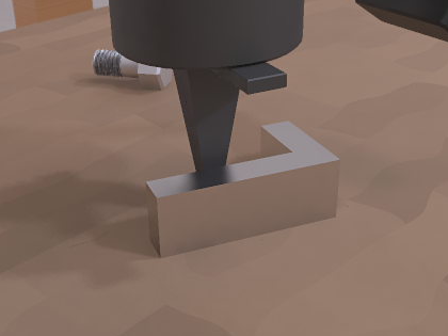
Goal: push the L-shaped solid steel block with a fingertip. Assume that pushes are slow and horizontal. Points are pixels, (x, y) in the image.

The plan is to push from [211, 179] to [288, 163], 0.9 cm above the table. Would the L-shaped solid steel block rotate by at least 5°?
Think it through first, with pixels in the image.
In the image, it goes mostly right.
The center of mass is at [257, 189]. Projected to the push's height, it's at [257, 201].
The push's line passes above the center of mass.
Pushing right, above the center of mass, turns it clockwise.
Answer: Yes
